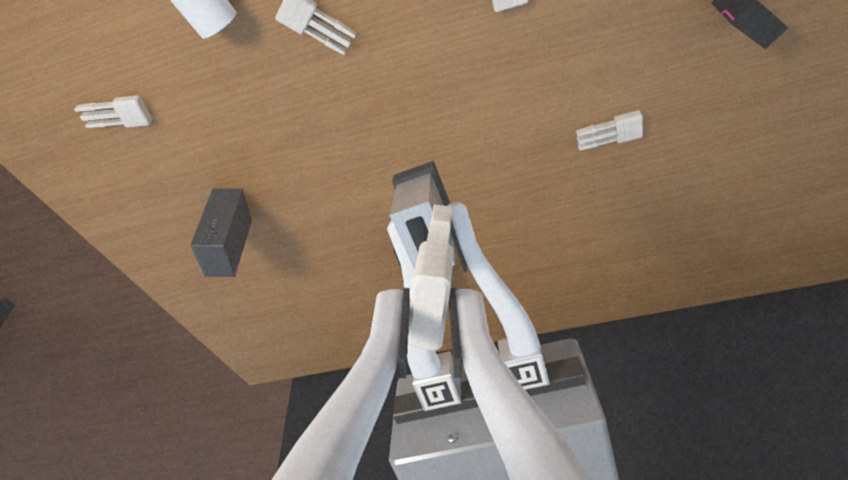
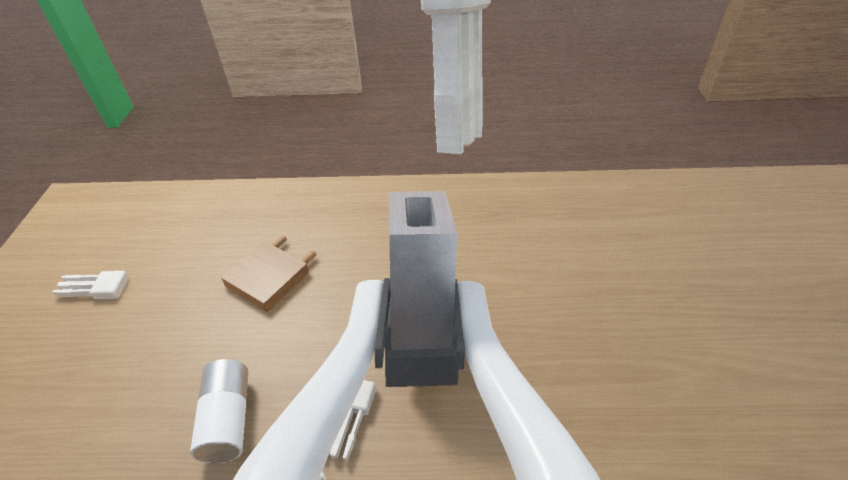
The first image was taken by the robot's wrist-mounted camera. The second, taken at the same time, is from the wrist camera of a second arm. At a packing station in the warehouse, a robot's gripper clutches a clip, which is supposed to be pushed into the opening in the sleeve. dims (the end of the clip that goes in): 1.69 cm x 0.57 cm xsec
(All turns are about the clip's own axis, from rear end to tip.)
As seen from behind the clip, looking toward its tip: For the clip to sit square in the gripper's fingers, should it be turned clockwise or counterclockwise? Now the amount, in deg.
counterclockwise, 6 degrees
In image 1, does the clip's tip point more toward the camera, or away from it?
away
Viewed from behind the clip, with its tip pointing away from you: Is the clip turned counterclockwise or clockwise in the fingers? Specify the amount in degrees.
clockwise, 6 degrees
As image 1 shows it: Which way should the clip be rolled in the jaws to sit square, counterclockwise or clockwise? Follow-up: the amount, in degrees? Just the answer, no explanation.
counterclockwise, 6 degrees
